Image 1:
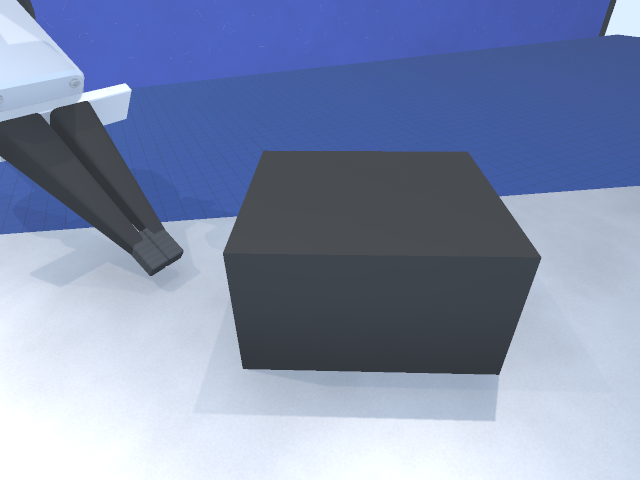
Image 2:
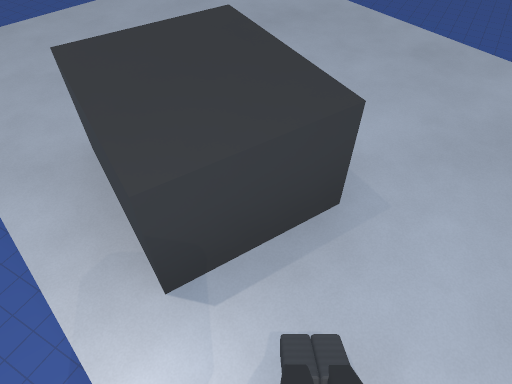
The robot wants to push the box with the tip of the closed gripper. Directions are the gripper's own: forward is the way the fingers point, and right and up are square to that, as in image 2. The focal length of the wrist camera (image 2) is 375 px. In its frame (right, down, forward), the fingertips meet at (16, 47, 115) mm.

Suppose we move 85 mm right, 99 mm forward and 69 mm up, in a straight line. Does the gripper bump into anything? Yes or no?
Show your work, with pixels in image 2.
Path of the gripper's tip: (309, 344) to (451, 111)
Height above the table: 10 mm to 10 mm
Nothing is in the way.
Answer: No
